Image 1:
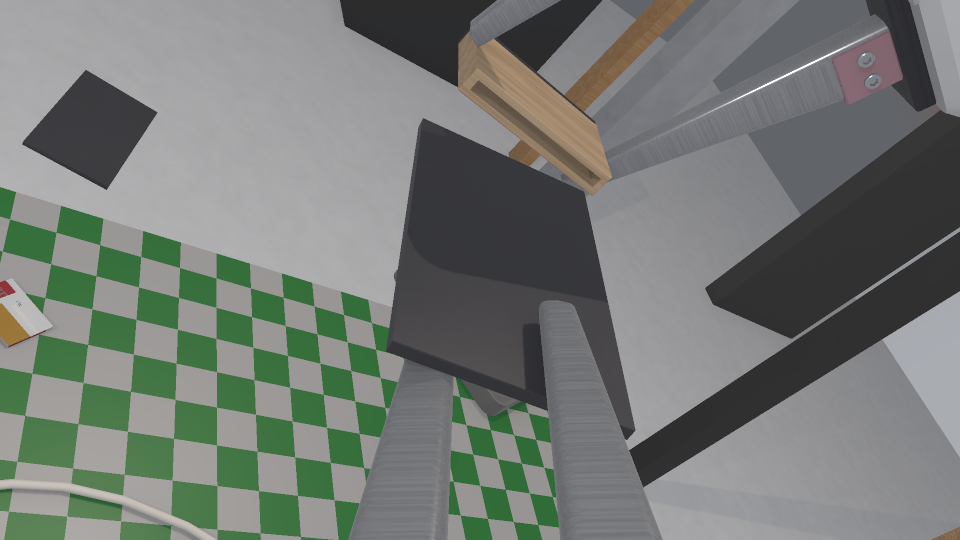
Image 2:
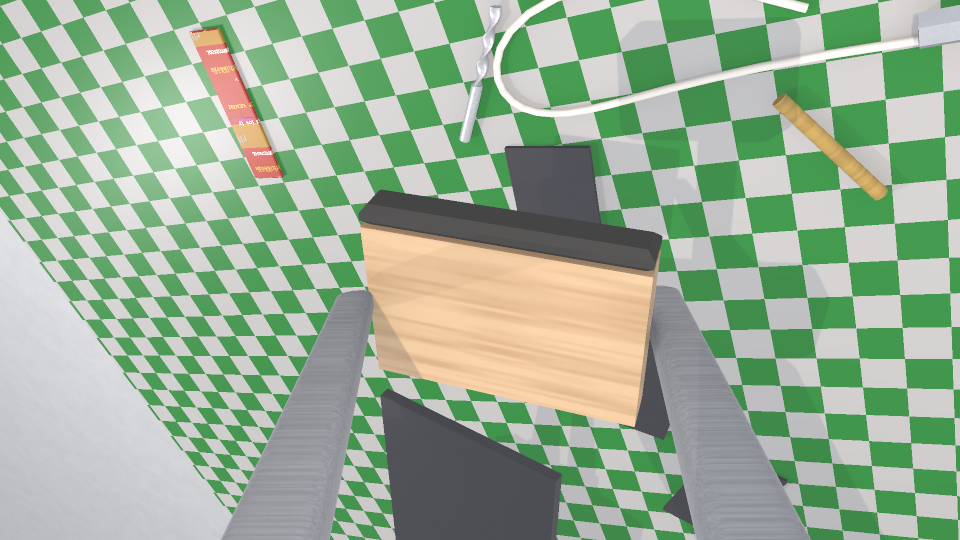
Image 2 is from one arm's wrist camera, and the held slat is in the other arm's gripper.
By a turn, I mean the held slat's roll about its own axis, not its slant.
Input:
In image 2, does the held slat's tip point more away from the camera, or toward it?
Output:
toward
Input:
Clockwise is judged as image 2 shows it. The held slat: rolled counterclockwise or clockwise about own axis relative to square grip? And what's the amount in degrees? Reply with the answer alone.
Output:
29° counterclockwise
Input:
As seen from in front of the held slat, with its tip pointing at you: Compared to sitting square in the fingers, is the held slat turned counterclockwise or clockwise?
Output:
counterclockwise
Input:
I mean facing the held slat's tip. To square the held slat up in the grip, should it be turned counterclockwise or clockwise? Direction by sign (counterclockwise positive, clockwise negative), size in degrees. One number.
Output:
-29
